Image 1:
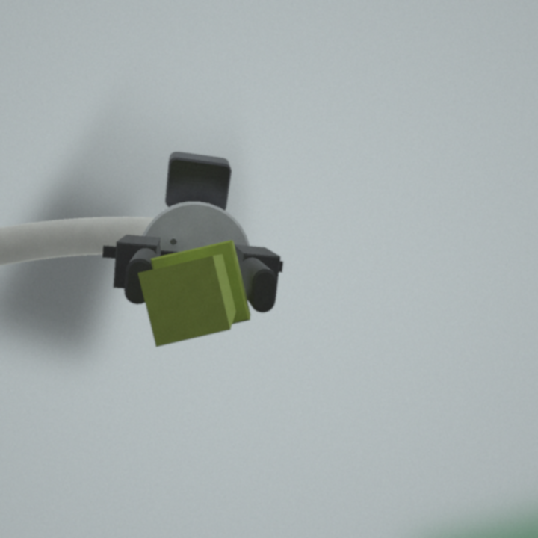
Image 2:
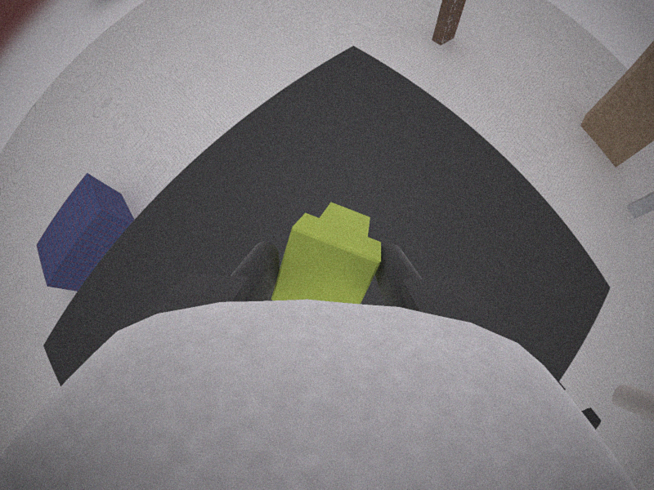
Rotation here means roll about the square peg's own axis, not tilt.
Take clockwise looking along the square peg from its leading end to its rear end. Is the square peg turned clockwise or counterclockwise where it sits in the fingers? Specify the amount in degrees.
18 deg counterclockwise

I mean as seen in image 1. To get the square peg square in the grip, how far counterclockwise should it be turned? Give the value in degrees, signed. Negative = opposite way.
-18

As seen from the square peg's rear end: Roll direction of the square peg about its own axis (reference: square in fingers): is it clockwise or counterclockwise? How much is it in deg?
18 deg clockwise

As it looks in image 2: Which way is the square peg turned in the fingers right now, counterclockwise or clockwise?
clockwise
